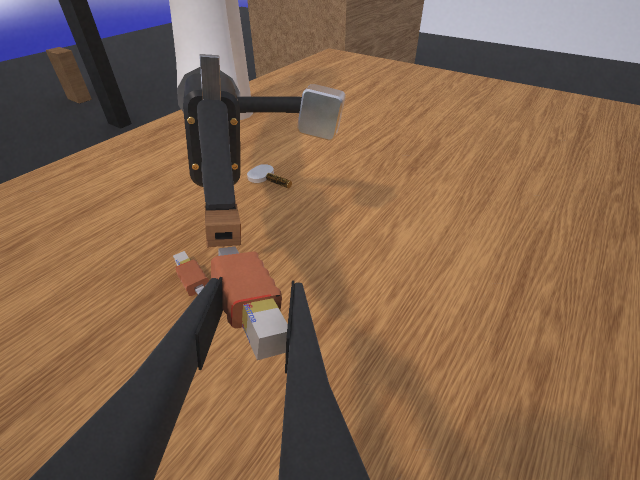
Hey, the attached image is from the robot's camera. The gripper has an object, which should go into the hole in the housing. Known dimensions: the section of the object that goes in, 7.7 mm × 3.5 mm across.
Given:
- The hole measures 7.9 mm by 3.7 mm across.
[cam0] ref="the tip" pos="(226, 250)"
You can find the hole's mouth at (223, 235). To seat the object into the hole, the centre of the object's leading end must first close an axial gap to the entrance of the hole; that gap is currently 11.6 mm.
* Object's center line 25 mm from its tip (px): (243, 283)
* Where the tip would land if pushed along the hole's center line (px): (225, 238)
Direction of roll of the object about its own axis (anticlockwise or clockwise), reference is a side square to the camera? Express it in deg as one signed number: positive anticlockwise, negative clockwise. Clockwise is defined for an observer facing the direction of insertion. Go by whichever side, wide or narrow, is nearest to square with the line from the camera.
-23
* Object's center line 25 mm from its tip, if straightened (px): (230, 282)
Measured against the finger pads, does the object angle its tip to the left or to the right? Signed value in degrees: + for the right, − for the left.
-26
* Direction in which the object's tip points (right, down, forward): [-0.45, -0.50, 0.74]
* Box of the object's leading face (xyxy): [218, 246, 235, 254]
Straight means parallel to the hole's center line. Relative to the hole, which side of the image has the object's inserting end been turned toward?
Left
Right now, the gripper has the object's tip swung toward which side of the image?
Left
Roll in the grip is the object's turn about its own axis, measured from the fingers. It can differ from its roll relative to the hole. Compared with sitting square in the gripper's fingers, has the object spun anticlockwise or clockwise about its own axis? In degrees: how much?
5° clockwise
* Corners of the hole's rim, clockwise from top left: (214, 232), (232, 231), (232, 238), (215, 239)
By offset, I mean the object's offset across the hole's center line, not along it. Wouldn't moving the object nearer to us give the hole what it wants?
Yes
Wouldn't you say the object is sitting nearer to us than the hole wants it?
No
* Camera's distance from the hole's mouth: 17.9 cm
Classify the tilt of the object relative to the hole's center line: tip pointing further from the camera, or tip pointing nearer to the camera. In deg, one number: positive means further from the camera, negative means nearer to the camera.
-3
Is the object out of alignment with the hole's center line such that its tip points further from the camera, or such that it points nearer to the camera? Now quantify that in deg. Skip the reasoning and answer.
3° nearer
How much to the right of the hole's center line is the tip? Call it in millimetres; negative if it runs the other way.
0.5
